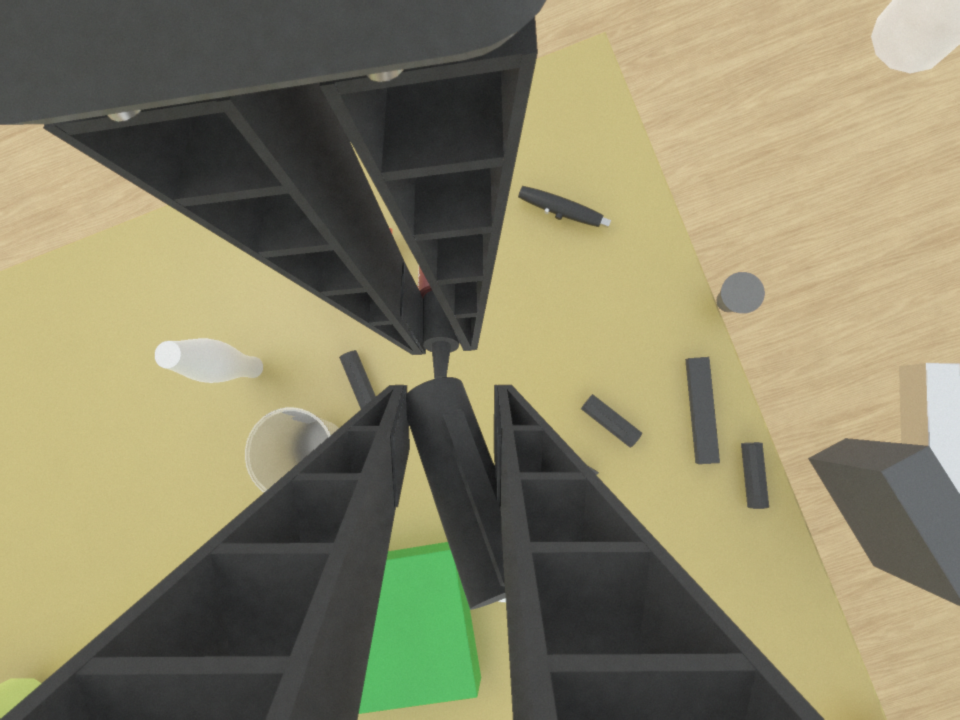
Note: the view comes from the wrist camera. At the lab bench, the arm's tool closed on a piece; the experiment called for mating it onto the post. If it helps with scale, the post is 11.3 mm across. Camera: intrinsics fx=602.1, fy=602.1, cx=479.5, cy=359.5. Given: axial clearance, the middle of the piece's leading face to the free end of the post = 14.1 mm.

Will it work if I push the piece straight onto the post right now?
No. Swing the piece's back end 19.7° left, pivoting on its leading end. Move the piece 1.9 mm right and 22.7 mm farther from the camera. Then guide it straight on.

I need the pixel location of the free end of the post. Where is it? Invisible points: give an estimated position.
(440, 378)

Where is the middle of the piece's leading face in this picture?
(432, 392)

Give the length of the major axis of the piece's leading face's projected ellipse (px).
64 px

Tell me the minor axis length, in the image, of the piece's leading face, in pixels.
25 px

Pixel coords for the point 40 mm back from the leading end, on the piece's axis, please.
(492, 562)

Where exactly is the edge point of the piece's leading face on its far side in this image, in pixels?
(432, 405)

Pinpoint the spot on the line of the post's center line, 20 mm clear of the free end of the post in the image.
(438, 447)

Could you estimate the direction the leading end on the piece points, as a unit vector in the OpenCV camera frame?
[-0.34, -0.84, 0.42]

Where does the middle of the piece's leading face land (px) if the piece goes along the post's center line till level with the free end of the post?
(433, 339)

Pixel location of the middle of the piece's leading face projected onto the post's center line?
(439, 426)

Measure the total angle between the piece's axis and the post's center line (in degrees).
19.8°
